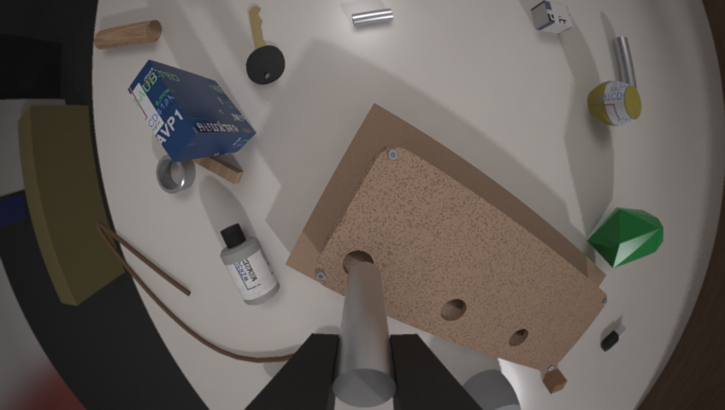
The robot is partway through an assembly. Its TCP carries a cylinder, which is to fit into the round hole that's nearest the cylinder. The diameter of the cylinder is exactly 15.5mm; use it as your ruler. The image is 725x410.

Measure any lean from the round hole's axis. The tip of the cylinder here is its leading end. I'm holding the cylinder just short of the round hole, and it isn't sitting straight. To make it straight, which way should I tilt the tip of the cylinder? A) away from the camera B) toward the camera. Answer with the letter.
B

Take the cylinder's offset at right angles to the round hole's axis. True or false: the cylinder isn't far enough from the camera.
True

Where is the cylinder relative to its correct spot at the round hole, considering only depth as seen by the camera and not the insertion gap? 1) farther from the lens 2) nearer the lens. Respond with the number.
2

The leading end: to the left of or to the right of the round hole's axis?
Right

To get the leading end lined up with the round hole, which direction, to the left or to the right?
Left

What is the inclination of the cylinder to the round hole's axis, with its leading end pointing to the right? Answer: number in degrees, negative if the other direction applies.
+1

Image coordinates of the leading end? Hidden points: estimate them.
(364, 277)

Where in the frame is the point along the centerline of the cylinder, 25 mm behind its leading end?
(364, 304)

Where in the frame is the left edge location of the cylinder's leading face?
(347, 277)

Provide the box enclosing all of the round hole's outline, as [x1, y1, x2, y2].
[342, 250, 373, 278]

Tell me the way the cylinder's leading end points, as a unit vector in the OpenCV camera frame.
[0.01, -0.17, 0.98]

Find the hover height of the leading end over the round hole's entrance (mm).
15.9

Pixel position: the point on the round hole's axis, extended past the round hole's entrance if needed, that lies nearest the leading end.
(357, 279)

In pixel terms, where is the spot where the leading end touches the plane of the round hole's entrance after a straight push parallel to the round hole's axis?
(364, 262)

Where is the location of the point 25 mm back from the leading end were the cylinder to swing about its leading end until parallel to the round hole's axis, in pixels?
(365, 308)
